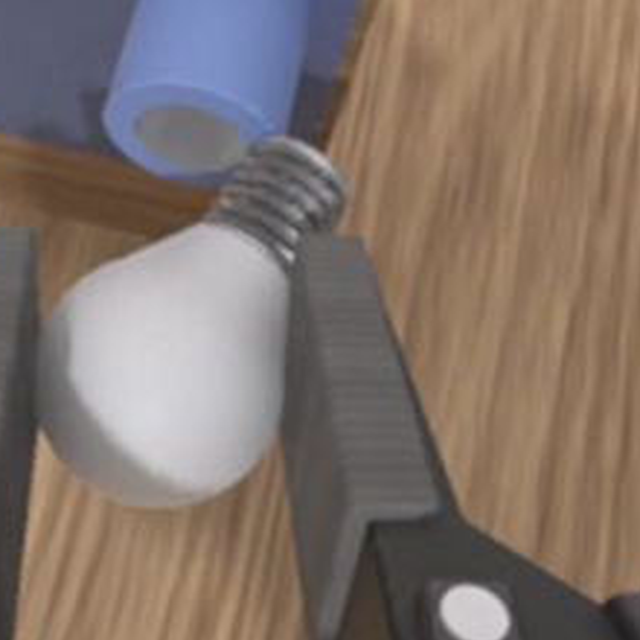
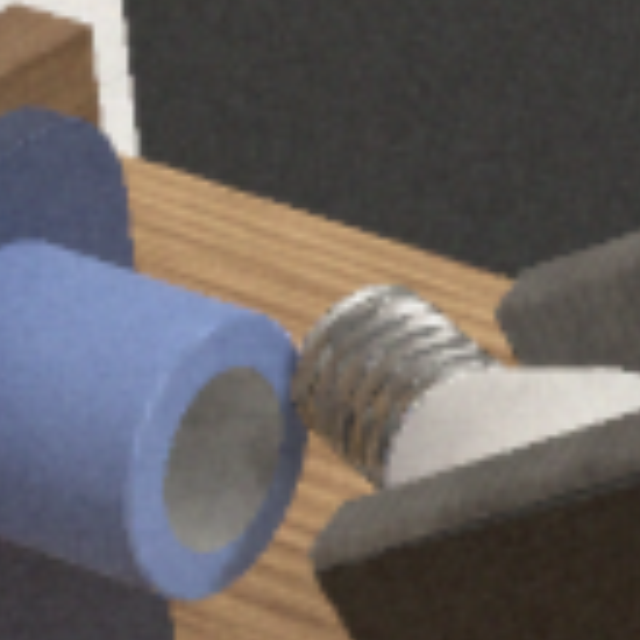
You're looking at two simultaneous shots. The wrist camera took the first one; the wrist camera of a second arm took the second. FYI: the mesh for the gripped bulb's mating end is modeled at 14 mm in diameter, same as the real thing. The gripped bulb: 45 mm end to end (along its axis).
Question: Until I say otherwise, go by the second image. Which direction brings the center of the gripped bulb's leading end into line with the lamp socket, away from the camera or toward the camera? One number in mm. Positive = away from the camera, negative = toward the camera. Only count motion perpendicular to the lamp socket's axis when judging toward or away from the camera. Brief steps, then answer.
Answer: The second image: leading end at (361, 359), lamp socket at (223, 459)
The first image: leading end at (305, 172), lamp socket at (190, 139)
Let g be the gap along the axis, d the offset away from the second image's camera, and s the offset downward in the second image
s ≈ -10.7 mm
In the second image it looks 7.7 mm out along the axis: 0.84 g + 0.55 d + 0.01 s = 7.7
In the first image it looks 14.4 mm across the axis (right is positive): 0.85 d - 0.52 s = 14.4
Solving: g = 2.5 mm, d = 10.4 mm
Answer: -10.4
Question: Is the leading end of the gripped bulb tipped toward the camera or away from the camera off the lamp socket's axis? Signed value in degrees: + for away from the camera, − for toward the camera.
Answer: 14
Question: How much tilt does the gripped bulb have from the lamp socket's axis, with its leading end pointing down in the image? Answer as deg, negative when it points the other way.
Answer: -17
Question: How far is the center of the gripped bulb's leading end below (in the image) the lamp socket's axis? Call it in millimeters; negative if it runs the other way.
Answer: -10.7
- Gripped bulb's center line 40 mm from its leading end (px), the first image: (113, 443)
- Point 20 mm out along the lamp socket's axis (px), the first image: (152, 281)
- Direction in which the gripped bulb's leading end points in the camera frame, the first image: [0.57, -0.79, 0.21]
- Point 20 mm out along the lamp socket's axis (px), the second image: (440, 535)
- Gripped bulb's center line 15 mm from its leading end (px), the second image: (471, 456)
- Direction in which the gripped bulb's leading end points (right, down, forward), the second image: [-0.62, -0.59, 0.51]
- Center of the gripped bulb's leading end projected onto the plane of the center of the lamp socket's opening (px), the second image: (335, 350)
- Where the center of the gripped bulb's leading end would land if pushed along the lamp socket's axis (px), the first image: (309, 154)
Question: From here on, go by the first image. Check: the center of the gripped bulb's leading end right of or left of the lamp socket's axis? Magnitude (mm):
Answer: Right, 14.7 mm
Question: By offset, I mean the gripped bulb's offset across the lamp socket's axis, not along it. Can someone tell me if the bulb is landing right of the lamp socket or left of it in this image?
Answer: It's landing right of it.
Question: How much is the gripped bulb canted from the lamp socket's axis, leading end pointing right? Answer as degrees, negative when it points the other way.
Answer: 21
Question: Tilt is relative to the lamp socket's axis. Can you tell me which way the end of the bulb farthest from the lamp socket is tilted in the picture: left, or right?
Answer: Left
